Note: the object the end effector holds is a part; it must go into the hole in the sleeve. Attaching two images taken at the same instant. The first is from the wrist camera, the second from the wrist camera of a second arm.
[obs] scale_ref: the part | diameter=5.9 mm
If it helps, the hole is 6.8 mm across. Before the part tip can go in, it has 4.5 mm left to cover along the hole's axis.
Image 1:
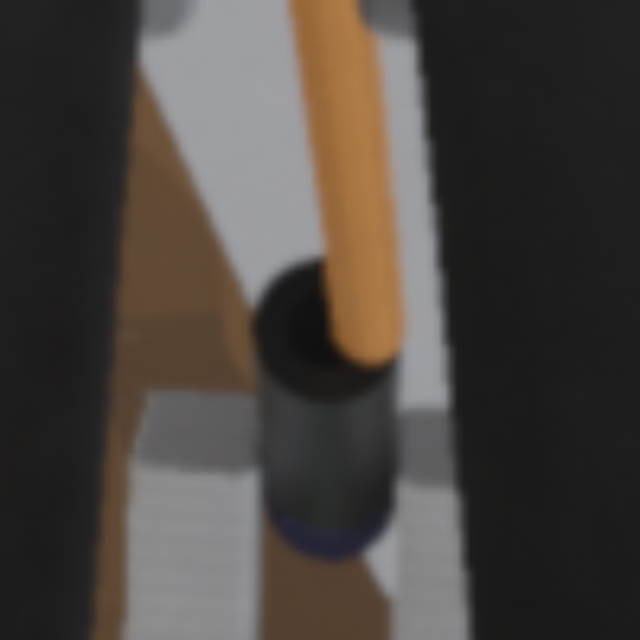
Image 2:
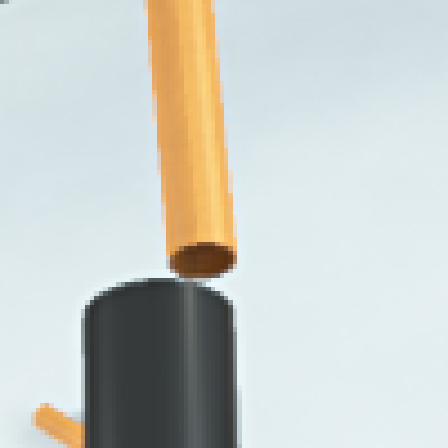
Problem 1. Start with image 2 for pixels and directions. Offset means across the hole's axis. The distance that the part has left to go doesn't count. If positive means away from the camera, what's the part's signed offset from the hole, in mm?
-1.4 mm

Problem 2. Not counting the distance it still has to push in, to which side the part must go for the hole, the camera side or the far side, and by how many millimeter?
To the far side, 1.4 mm.

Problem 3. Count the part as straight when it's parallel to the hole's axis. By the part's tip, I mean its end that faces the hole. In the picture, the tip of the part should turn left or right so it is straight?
left
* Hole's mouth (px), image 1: [326, 328]
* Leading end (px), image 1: [371, 326]
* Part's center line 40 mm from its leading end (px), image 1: [343, 99]
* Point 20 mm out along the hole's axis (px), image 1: [324, 226]
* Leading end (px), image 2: [203, 261]
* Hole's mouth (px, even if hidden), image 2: [158, 318]
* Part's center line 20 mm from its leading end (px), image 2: [184, 62]
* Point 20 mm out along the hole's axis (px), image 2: [154, 115]
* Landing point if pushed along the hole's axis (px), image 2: [204, 308]
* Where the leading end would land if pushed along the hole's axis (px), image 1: [371, 348]

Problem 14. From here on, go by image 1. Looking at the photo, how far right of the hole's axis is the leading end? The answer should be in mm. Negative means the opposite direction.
3.7
